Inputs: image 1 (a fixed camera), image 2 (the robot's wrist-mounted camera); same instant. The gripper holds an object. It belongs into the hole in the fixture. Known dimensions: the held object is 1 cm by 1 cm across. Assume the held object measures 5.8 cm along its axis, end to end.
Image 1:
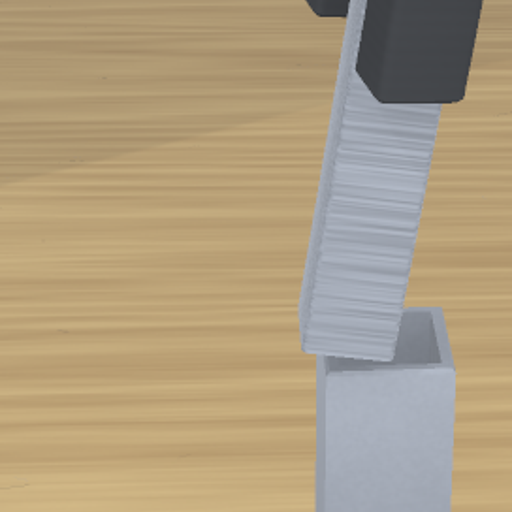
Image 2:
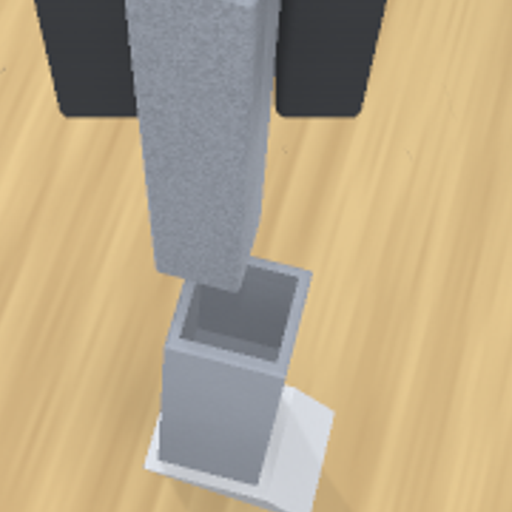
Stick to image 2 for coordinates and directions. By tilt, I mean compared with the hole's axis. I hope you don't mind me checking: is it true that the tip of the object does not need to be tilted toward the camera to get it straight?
No

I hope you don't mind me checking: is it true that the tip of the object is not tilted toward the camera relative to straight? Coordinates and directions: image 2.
Yes

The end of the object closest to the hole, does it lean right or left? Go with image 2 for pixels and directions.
It leans right.

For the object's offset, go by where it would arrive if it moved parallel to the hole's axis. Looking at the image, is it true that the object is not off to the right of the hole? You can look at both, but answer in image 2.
Yes

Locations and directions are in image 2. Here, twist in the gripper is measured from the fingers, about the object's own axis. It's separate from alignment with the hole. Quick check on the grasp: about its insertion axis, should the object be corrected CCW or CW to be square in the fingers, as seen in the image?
CCW

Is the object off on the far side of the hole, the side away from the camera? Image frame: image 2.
Yes

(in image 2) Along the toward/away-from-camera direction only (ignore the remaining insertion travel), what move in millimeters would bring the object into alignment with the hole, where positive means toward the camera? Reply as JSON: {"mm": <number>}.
{"mm": 5.6}

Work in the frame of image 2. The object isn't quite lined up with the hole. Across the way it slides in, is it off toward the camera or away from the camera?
away
